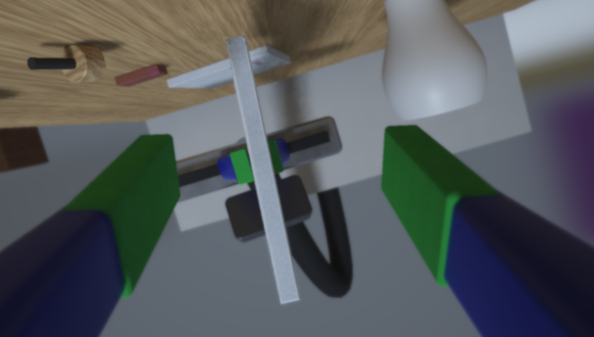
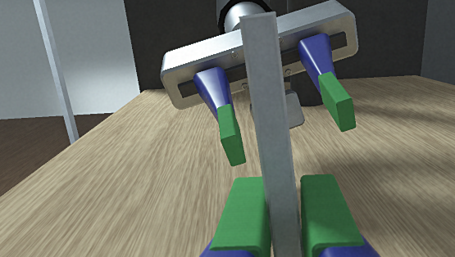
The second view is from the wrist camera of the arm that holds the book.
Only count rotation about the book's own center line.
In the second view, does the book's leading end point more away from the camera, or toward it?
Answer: away
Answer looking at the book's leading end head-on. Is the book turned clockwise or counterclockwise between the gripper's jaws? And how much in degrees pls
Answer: clockwise, 4.9°
